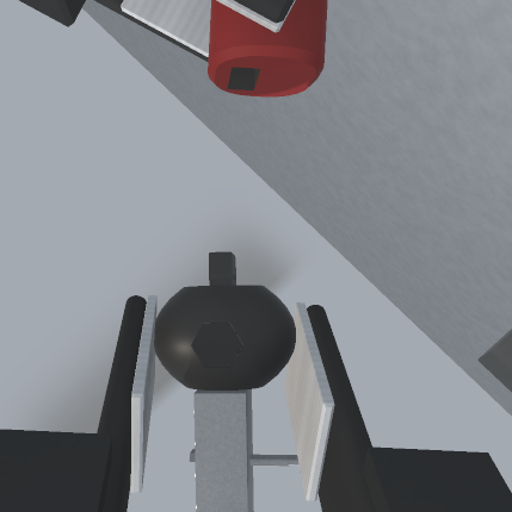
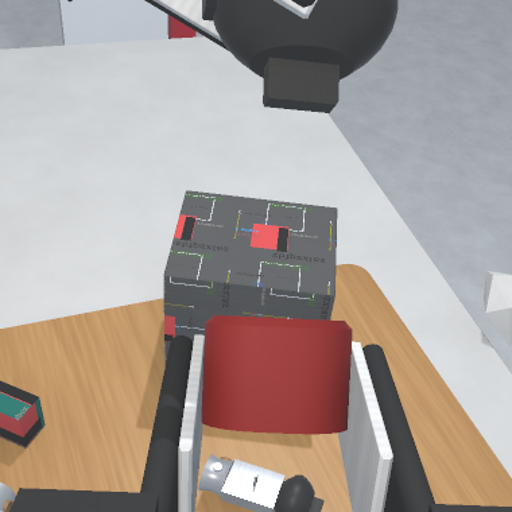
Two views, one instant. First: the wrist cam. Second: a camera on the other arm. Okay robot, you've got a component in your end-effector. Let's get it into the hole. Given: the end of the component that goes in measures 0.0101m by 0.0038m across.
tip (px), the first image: [222, 254]
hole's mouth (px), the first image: [243, 79]
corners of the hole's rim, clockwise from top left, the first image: [231, 66], [260, 68], [253, 90], [227, 89]
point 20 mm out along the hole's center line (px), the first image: [237, 196]
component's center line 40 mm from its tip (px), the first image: [227, 485]
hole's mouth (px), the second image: [287, 318]
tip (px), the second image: [300, 105]
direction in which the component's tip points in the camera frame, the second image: [-0.04, 1.00, -0.01]
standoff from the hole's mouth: 30.0 mm
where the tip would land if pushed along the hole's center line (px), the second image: [289, 318]
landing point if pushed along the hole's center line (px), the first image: [231, 79]
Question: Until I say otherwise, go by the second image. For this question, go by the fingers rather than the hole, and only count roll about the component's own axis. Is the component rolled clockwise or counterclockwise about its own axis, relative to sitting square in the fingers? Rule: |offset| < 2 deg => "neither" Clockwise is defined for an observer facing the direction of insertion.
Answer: counterclockwise
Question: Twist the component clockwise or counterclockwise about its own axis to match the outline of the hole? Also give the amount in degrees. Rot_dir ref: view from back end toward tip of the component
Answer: clockwise, 8 deg
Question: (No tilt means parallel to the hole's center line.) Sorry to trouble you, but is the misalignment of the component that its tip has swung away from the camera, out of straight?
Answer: No
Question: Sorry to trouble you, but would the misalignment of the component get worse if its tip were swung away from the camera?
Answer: No
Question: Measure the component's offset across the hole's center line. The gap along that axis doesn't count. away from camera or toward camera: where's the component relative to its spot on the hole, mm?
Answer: toward camera, 1.9 mm
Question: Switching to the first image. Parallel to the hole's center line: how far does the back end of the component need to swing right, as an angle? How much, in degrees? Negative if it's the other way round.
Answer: -4
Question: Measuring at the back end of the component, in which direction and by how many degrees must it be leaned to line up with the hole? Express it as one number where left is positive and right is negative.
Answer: +4°
